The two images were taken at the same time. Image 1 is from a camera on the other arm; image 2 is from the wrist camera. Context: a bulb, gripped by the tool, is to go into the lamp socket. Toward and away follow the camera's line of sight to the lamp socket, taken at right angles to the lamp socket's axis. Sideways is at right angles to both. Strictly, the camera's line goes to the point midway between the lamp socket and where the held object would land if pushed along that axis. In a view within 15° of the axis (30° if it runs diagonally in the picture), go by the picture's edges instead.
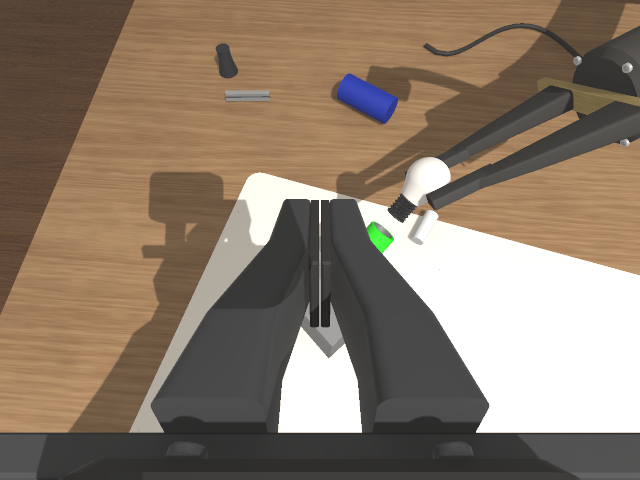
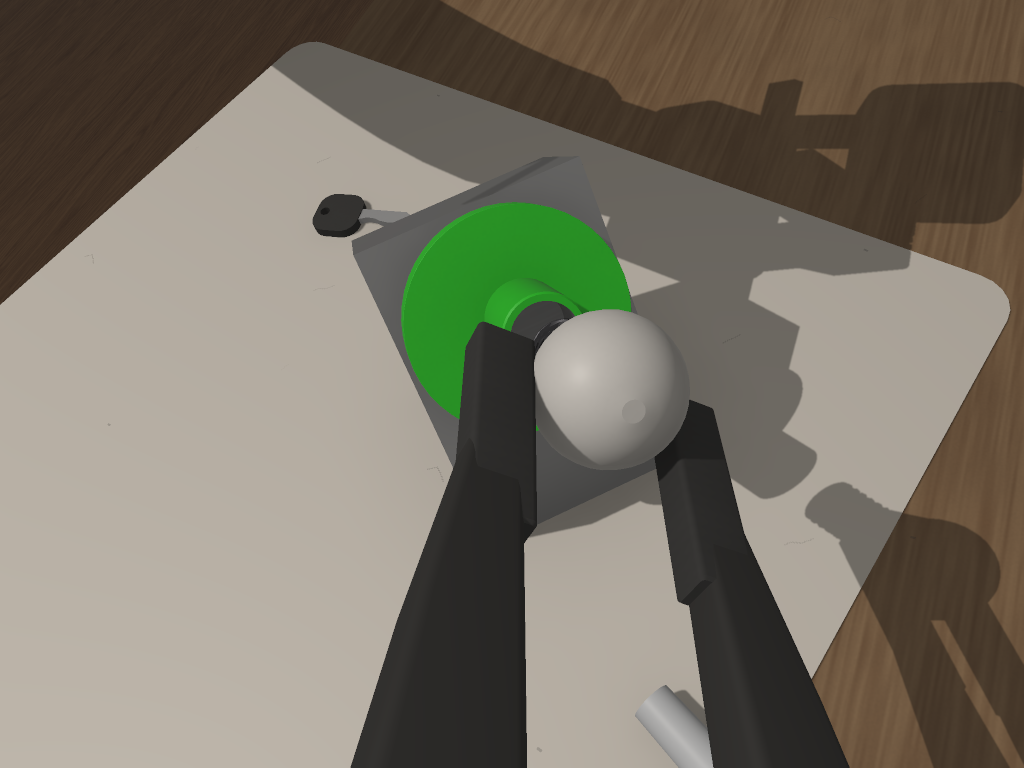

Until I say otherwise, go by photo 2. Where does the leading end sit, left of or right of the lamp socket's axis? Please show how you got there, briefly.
Leading end at (563, 351), lamp socket at (545, 336)
Gap along the axis ≈ 11.9 mm
Pushed straight in, it lands at (549, 339)
Its miss has a component of 4.1 px right
Scale that way ≈ 4.63 px/mm
Offset = 4.1 / 4.63 = 0.9 mm
=> Right
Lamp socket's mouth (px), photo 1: (383, 230)
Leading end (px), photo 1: (395, 216)
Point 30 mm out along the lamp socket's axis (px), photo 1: (414, 194)
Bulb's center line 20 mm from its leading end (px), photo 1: (416, 192)
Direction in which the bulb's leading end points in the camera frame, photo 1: [-0.59, 0.73, 0.35]
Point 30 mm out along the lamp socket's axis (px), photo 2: (583, 369)
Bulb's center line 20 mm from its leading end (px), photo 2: (591, 375)
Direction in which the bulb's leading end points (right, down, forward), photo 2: [-0.19, -0.25, 0.95]
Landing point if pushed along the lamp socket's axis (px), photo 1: (383, 229)

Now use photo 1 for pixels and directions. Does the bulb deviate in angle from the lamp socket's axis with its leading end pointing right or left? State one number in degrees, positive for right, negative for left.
0
